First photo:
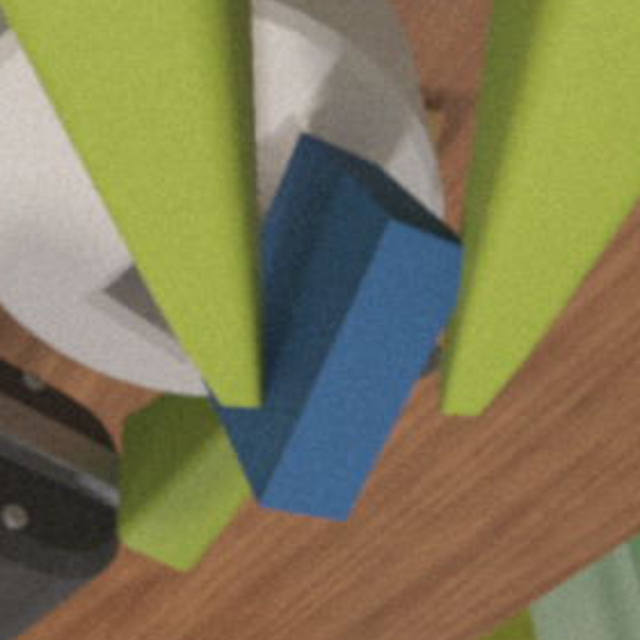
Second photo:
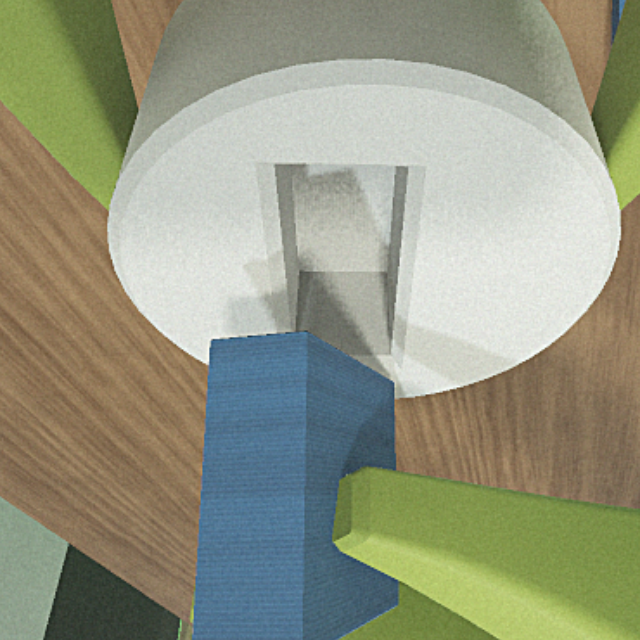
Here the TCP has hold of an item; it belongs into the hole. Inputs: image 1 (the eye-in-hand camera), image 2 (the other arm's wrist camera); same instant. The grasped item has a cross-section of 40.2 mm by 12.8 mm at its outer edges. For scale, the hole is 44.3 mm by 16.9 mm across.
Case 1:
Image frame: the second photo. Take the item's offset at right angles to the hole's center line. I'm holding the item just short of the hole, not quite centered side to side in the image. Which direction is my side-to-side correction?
Rightward.

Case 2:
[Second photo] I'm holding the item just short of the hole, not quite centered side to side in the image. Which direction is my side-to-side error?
Leftward.

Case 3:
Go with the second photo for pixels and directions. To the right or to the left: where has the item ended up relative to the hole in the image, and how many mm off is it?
To the left, 3.3 mm

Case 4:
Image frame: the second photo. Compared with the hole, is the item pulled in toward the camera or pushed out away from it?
Pushed out

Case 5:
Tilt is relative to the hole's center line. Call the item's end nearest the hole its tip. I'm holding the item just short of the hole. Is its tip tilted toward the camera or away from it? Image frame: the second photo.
Toward the camera.

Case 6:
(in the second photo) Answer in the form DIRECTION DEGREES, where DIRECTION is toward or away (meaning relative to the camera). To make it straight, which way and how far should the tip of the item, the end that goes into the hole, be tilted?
away 21.0

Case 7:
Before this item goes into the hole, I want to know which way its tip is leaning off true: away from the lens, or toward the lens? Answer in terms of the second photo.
Toward the lens
